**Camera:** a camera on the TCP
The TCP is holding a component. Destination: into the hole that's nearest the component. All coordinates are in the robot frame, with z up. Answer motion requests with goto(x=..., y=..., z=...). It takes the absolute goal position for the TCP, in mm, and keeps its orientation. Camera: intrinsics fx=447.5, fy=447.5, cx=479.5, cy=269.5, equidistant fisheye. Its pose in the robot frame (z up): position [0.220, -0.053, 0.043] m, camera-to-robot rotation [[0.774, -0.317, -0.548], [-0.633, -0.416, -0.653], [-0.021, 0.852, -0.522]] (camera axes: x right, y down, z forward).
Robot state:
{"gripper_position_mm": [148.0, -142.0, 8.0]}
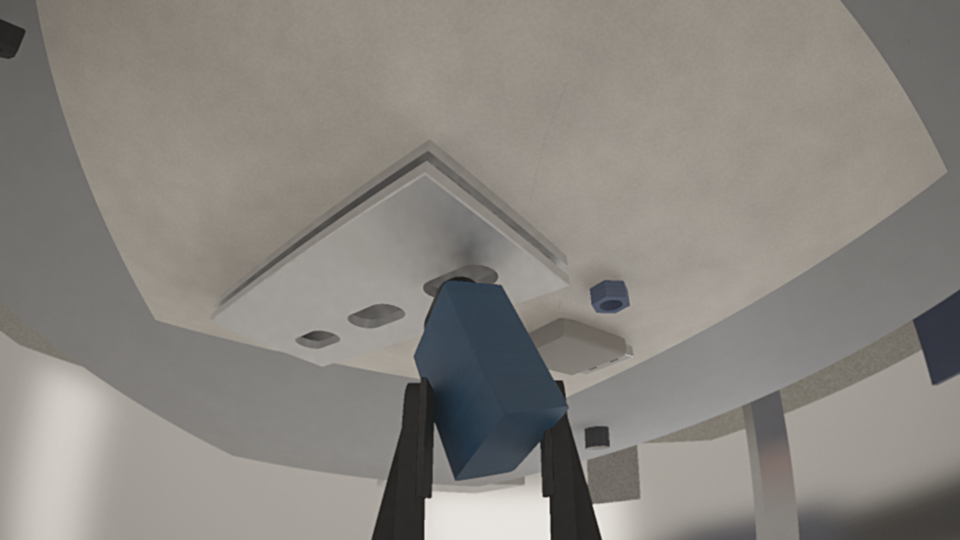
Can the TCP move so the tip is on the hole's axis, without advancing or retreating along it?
goto(x=153.6, y=-140.2, z=8.0)
